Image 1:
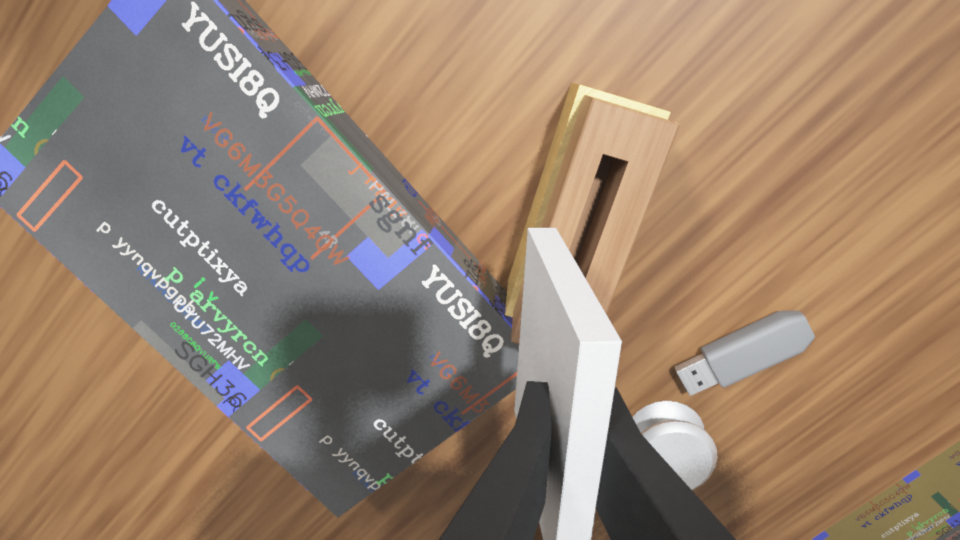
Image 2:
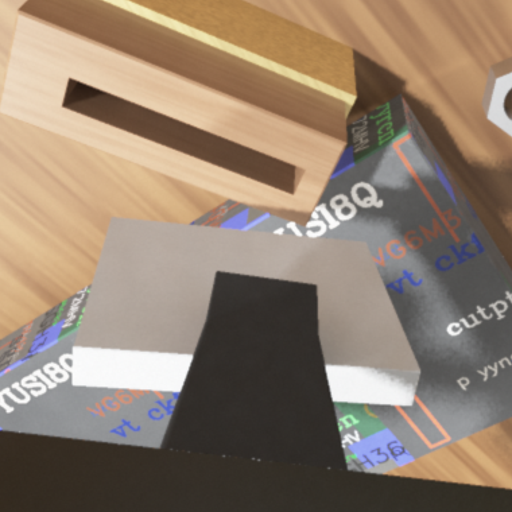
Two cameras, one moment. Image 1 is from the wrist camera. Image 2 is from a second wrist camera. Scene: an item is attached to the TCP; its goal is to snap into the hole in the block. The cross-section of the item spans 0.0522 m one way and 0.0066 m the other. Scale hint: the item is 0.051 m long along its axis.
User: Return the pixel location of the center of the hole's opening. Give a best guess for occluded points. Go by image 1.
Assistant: (582, 251)
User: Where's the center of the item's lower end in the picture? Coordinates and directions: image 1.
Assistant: (533, 325)
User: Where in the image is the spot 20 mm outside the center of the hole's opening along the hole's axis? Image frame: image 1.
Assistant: (589, 275)
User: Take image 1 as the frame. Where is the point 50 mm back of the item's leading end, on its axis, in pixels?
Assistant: (581, 467)
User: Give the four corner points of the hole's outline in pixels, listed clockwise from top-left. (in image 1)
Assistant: (602, 153), (628, 161), (563, 338), (540, 331)
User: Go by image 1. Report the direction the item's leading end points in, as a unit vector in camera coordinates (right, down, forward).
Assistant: [-0.09, -0.41, 0.91]
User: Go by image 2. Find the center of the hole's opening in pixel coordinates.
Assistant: (186, 139)
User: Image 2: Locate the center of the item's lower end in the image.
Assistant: (240, 244)
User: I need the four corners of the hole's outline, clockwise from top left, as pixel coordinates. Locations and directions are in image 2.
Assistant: (68, 77), (305, 169), (293, 195), (61, 106)
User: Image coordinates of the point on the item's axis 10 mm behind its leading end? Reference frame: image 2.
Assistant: (242, 264)
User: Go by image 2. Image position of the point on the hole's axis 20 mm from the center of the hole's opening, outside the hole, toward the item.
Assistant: (172, 183)
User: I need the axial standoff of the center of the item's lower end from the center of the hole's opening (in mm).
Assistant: 19 mm
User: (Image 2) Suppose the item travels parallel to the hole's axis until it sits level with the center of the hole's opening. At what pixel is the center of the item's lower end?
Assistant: (247, 199)
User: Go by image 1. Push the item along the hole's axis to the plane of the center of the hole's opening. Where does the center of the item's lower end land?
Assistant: (532, 298)
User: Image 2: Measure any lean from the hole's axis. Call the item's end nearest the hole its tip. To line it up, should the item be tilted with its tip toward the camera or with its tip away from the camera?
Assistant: Tilt it 10° with its tip toward the camera.
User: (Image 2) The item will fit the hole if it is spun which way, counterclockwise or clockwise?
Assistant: clockwise
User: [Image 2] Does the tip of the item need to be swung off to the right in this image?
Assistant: Yes.
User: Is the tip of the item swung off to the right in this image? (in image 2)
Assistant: No.
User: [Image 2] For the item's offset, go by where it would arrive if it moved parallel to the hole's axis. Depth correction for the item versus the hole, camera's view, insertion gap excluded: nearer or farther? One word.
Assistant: nearer
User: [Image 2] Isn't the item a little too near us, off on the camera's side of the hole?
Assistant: No
